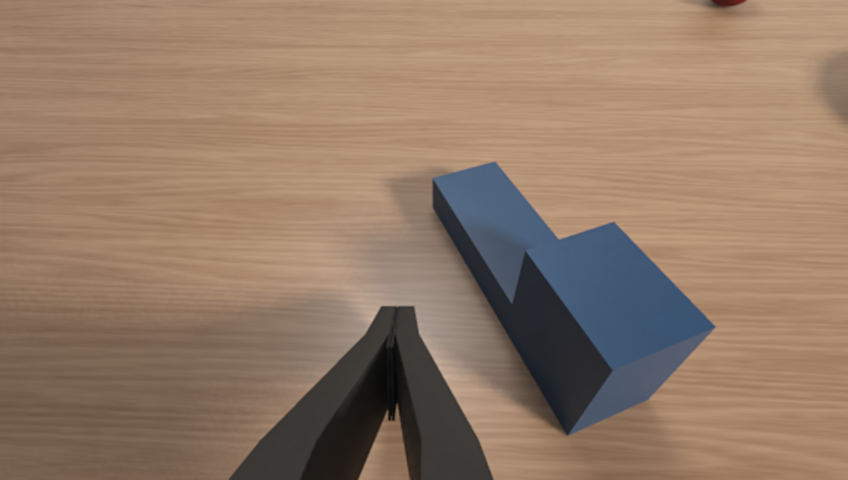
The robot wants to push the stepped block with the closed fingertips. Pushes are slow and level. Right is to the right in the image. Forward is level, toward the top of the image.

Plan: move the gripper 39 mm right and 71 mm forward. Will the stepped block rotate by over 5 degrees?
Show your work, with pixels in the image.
The push goes from [398, 336] to [494, 190].
In the image, it goes mostly up.
The center of mass is at [546, 284]. Projected to the push's height, it's at [544, 291].
The push's line passes left of the center of mass.
Pushing up, left of the center of mass, turns it clockwise.
Answer: Yes.
